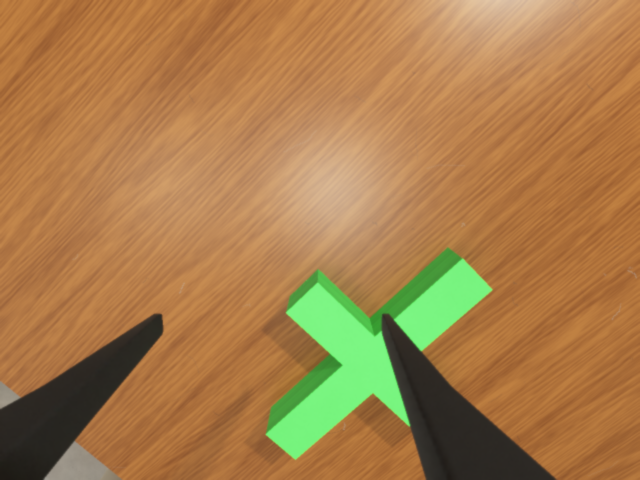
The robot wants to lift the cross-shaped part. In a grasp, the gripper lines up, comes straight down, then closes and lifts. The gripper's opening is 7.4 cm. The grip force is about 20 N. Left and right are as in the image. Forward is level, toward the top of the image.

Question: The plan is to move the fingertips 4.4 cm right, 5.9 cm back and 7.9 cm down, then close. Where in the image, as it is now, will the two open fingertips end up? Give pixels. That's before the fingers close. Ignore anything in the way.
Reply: (304, 360) and (435, 360)

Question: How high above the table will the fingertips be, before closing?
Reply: 1.0 cm

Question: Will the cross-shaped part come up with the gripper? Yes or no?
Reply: Yes

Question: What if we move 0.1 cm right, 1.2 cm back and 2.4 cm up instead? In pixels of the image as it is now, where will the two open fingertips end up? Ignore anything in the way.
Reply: (136, 399) and (395, 399)

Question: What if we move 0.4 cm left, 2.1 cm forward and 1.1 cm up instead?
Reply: (129, 273) and (375, 273)
